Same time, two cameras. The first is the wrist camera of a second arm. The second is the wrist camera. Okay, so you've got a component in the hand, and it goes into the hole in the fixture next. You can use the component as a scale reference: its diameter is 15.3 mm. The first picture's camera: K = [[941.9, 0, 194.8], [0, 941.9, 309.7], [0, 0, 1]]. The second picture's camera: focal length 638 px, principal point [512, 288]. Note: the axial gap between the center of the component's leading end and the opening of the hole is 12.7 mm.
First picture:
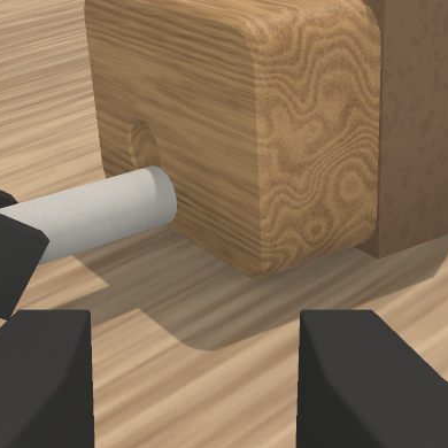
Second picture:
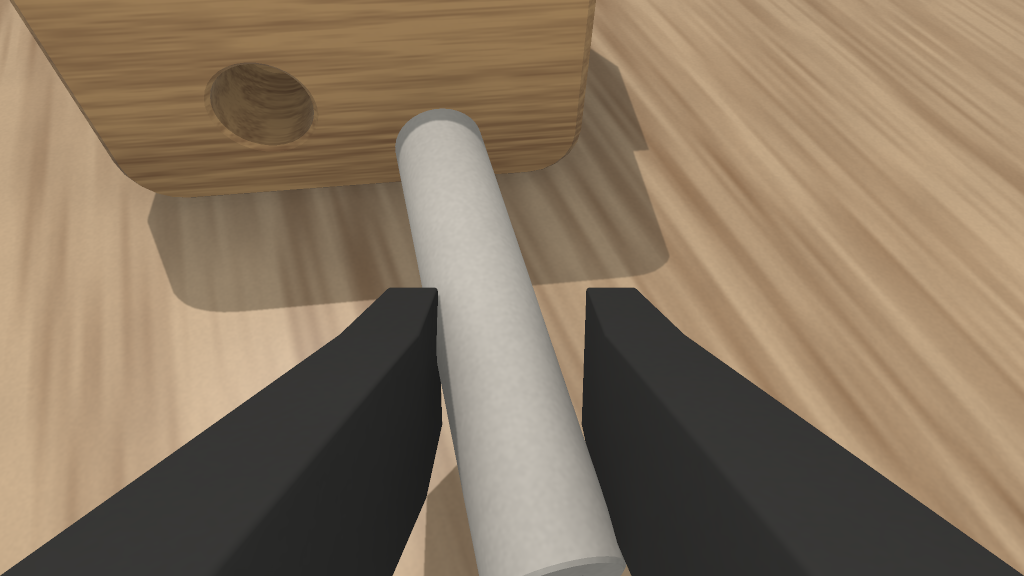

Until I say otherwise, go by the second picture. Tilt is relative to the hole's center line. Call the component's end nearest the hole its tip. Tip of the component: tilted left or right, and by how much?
Left by 6.2°
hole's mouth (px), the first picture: [143, 151]
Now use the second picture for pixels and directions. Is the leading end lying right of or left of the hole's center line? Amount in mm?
30.8 mm right
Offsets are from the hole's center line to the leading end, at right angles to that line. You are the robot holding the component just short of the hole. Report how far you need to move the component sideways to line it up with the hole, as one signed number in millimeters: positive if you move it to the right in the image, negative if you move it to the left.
-30.8 mm
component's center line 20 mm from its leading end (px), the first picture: [93, 215]
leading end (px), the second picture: [439, 146]
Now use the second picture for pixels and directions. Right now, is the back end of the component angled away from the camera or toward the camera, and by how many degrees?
Toward the camera, 3.6 degrees
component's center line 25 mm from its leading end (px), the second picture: [466, 247]
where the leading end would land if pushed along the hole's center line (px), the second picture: [435, 101]
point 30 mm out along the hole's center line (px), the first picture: [47, 175]
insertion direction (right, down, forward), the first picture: [0.85, -0.30, 0.43]
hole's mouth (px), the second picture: [262, 110]
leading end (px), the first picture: [158, 195]
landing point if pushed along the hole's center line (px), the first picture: [200, 183]
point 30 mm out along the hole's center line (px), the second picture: [239, 230]
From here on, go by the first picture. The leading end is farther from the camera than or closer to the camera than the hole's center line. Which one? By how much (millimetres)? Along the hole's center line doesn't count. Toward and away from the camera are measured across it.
29.0 mm closer
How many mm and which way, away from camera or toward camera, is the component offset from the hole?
29.0 mm toward the camera.
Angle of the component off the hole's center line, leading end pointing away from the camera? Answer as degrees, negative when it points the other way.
7.1
